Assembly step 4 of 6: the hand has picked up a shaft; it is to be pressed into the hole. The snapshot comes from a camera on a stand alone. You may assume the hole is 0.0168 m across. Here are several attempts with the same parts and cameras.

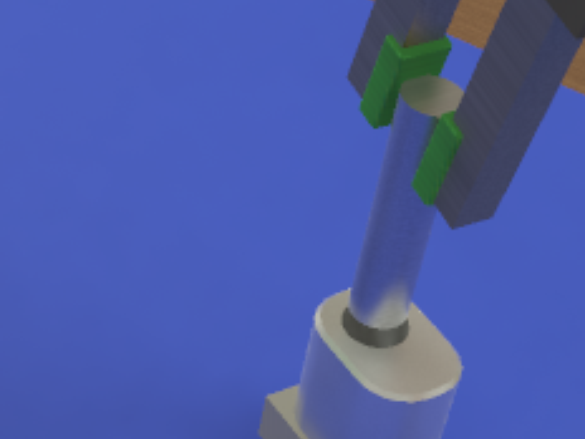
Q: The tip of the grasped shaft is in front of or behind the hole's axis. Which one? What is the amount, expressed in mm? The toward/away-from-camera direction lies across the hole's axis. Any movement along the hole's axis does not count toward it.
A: 0 mm
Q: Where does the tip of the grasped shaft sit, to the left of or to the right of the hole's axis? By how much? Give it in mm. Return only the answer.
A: 0 mm
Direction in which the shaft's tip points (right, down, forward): [-0.12, 0.66, 0.74]

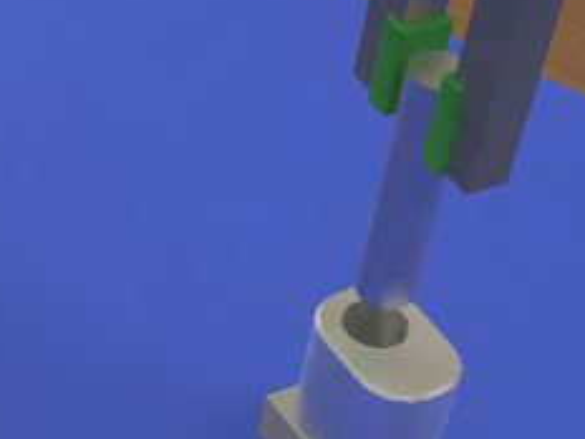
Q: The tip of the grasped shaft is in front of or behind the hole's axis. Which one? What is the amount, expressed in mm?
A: 0 mm
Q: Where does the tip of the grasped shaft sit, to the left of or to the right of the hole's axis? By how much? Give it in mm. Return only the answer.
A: 0 mm
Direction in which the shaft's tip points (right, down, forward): [-0.12, 0.66, 0.74]

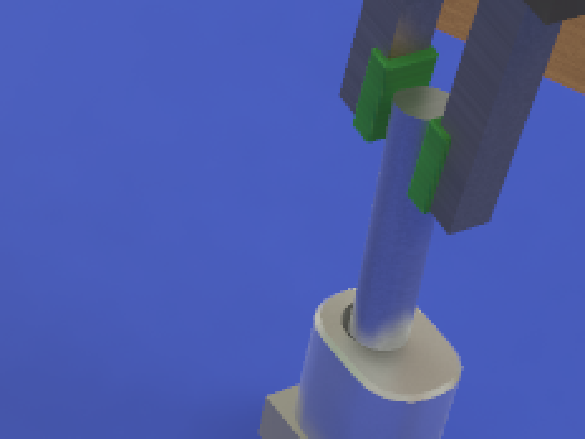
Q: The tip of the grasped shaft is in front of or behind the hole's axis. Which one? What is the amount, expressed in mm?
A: 4 mm in front
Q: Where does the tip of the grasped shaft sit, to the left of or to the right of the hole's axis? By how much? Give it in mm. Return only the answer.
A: 1 mm right
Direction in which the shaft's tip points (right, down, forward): [-0.10, 0.74, 0.66]

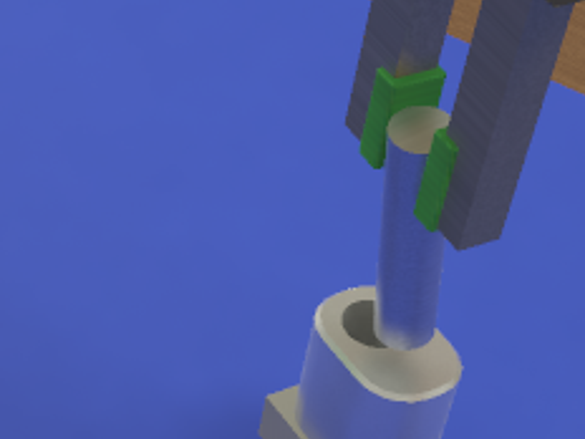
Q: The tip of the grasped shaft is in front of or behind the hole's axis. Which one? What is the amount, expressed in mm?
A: 7 mm in front
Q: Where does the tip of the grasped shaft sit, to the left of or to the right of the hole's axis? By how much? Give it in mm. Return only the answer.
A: 7 mm right
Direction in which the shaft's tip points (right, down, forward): [0.03, 0.59, 0.81]
